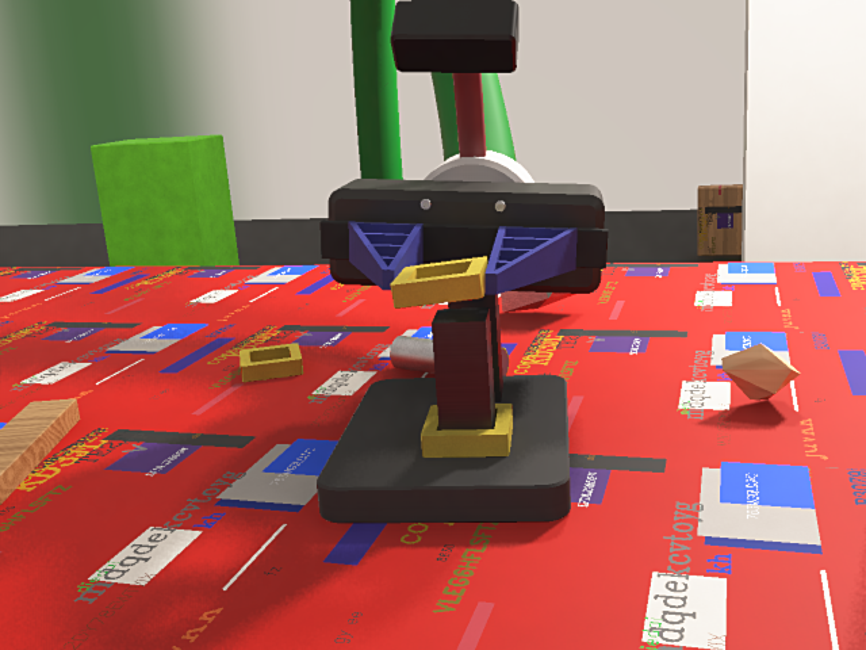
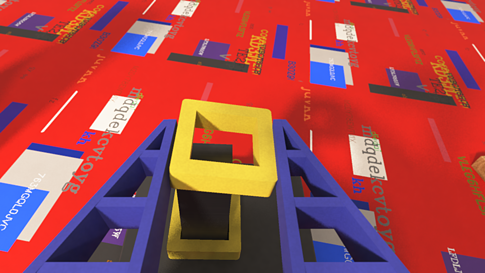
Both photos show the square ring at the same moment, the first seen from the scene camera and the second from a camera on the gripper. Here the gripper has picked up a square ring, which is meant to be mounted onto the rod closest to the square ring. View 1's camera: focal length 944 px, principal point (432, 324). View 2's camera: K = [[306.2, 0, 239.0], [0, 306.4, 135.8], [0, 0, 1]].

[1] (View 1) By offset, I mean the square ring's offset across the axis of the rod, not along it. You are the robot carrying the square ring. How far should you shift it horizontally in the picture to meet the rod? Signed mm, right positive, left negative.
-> +6.1 mm
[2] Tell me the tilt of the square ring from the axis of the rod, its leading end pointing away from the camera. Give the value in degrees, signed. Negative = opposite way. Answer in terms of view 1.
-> -1.4
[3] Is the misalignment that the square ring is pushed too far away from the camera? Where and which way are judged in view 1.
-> Yes
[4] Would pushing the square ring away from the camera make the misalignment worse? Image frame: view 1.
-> Yes
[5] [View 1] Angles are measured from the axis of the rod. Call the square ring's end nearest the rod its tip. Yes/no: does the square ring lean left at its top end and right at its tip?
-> yes
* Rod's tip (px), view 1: (460, 315)
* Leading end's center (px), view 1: (443, 293)
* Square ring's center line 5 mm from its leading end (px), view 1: (441, 281)
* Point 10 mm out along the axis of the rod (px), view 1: (459, 290)
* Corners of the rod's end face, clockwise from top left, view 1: (437, 309), (489, 307), (485, 321), (431, 323)
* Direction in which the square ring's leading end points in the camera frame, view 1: [0.16, 0.96, 0.24]
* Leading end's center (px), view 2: (222, 153)
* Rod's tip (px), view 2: (205, 163)
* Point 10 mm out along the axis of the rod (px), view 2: (205, 146)
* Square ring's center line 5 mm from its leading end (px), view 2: (224, 144)
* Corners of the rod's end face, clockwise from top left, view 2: (182, 142), (232, 144), (232, 186), (175, 184)
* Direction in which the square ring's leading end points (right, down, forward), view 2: [-0.16, 0.67, 0.73]
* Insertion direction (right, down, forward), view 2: [-0.08, 0.68, 0.73]
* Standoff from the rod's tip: 8.4 mm
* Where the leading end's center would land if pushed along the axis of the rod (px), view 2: (222, 167)
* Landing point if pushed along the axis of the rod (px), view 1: (445, 314)
